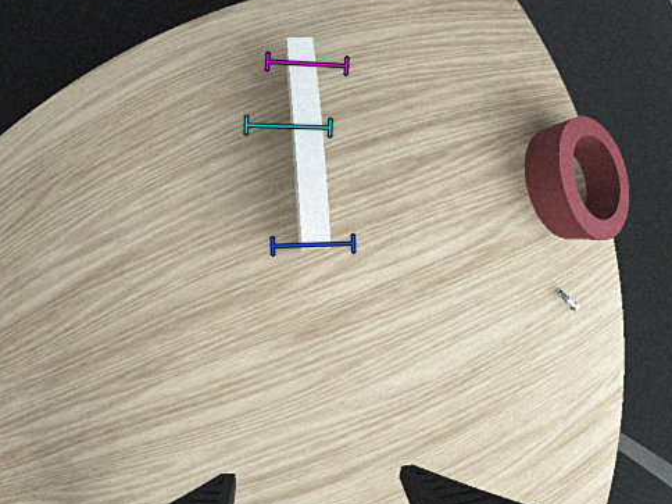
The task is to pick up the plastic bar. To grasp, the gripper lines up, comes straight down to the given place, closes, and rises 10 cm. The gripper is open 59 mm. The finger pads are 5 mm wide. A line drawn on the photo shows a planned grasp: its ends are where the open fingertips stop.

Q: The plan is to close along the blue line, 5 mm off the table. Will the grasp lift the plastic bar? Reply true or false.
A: true
